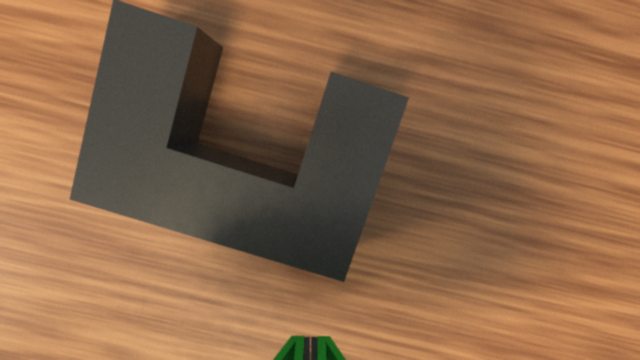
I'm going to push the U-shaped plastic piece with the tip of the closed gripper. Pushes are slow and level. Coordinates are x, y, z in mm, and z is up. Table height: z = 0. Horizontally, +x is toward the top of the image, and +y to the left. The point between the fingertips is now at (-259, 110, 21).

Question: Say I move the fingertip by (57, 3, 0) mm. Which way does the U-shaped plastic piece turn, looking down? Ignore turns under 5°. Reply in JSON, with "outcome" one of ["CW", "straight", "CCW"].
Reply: {"outcome": "CCW"}
